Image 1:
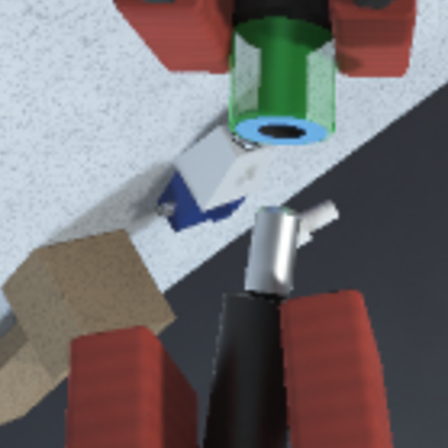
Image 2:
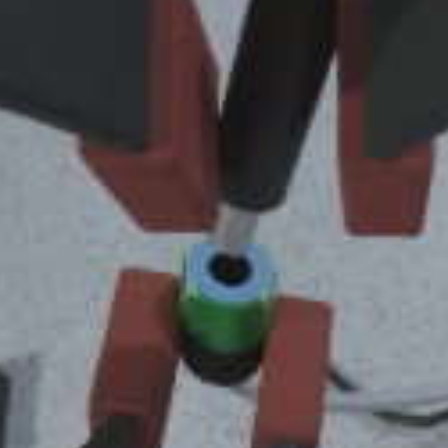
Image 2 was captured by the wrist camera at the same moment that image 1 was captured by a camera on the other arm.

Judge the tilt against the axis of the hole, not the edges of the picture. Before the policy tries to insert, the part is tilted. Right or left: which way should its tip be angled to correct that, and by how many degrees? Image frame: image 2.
Right, 8 degrees
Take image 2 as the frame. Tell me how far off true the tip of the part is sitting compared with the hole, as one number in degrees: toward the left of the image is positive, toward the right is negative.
8°
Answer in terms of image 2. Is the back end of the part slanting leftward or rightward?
It slants rightward.
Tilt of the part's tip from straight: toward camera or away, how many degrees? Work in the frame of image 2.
Toward, 8°
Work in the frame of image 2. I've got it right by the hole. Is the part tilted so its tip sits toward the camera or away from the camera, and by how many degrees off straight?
Tip toward the camera, 8°
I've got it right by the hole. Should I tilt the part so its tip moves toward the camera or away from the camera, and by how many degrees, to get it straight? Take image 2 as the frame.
Tip away from the camera, 8°
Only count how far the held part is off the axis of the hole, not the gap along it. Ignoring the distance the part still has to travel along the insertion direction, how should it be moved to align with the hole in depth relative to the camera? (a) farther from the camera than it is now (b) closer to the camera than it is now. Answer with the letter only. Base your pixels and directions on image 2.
a
